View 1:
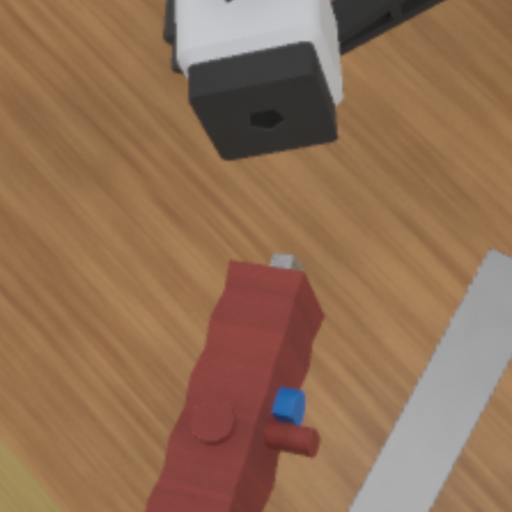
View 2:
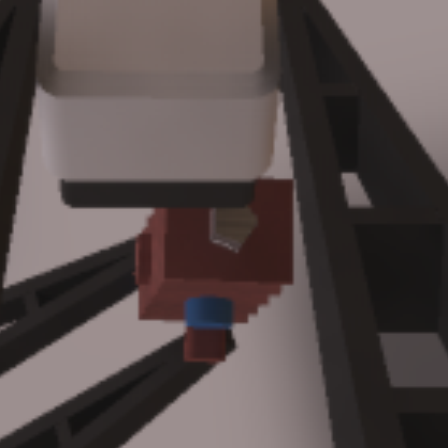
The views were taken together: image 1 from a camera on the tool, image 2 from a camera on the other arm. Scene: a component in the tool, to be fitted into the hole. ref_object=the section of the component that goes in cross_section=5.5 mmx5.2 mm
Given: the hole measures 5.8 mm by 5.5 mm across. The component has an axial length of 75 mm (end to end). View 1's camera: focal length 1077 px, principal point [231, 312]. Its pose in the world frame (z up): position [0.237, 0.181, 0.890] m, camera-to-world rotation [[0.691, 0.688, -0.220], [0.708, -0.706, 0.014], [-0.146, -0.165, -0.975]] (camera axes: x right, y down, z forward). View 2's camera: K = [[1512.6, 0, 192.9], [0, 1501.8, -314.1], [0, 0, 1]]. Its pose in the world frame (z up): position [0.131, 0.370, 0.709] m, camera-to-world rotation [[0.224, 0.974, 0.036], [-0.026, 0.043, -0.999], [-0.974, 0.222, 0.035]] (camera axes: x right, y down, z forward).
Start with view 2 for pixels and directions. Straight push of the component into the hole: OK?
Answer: Not yet. Swing the component's rear end 6° right and 19° to the near side, pivoting on its tip. Shift the component 9 mm left. Then guide it straight in.
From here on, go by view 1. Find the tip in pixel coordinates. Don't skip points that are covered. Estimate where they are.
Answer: [287, 261]
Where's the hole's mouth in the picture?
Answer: [266, 120]
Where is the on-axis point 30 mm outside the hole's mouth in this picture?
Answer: [277, 296]
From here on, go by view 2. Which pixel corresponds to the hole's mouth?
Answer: [158, 123]
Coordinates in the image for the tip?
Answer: [235, 220]
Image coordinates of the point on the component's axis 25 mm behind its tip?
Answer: [209, 254]
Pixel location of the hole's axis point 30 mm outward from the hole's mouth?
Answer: [157, 260]
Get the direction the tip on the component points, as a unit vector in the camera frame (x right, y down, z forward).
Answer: [0.11, -0.49, -0.86]
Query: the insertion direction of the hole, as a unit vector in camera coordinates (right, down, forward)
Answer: [0.02, -0.75, -0.66]
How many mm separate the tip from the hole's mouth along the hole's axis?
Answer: 20 mm
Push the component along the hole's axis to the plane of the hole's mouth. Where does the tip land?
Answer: [242, 123]
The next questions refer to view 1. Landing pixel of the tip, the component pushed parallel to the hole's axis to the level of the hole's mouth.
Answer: [279, 149]
